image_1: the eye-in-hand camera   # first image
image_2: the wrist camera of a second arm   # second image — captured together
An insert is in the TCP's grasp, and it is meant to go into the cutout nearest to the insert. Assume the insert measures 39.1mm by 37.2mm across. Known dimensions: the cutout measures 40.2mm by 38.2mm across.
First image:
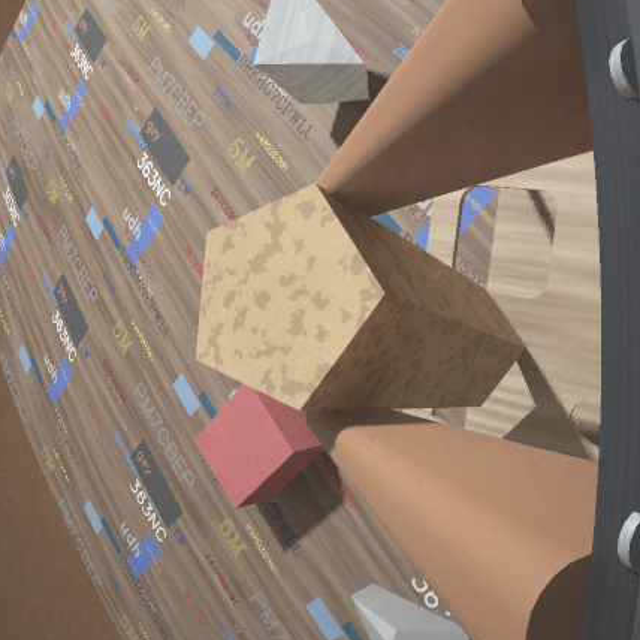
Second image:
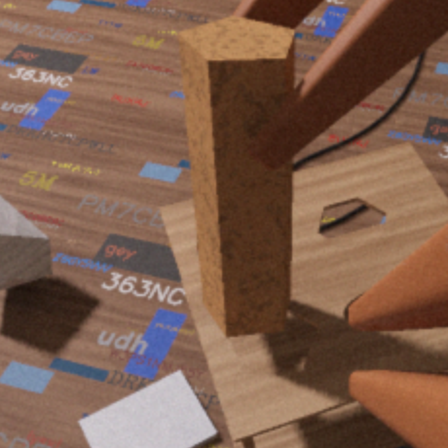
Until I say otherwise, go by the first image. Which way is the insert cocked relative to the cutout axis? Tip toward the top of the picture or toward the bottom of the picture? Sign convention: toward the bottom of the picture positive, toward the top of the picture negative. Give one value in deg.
5
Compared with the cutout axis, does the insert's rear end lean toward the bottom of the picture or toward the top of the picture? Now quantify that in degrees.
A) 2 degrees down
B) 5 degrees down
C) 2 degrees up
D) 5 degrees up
D
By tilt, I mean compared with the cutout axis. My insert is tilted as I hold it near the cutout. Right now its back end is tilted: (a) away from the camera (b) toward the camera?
b
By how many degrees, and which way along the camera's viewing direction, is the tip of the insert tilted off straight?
11° away from the camera
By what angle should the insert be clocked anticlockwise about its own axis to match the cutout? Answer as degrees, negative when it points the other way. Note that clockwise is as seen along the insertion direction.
-10
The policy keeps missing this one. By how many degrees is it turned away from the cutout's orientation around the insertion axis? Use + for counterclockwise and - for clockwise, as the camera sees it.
10°
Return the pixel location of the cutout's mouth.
(479, 392)
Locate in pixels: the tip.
(465, 347)
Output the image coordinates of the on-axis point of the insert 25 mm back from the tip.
(443, 341)
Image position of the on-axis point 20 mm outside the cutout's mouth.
(453, 399)
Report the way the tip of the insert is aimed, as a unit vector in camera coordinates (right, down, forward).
[0.50, 0.18, 0.85]
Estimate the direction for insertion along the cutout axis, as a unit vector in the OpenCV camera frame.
[0.63, 0.04, 0.77]
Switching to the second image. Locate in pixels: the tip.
(249, 308)
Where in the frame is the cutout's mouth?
(272, 339)
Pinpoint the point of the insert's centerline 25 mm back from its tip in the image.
(248, 263)
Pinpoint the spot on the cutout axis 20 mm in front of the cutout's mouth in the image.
(268, 311)
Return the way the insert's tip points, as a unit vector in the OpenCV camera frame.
[-0.07, 0.74, 0.67]
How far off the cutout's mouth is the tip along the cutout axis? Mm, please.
6.0 mm
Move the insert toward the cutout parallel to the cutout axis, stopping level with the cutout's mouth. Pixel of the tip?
(251, 316)
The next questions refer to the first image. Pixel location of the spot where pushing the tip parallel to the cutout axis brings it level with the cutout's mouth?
(473, 346)
